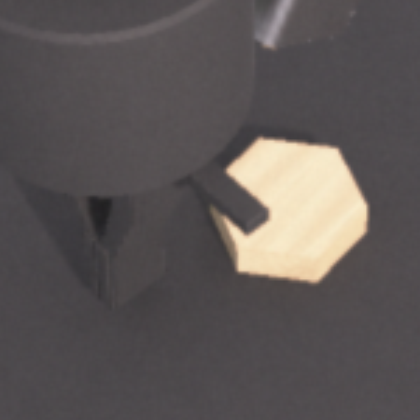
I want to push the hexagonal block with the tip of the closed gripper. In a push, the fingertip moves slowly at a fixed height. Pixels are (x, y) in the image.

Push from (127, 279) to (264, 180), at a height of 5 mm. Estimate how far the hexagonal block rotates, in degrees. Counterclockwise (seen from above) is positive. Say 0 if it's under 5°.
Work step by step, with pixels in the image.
In the image, it goes mostly right.
The center of mass is at (287, 208).
The push's line passes above the center of mass.
Pushing right, above the center of mass, turns it clockwise.
Answer: -42
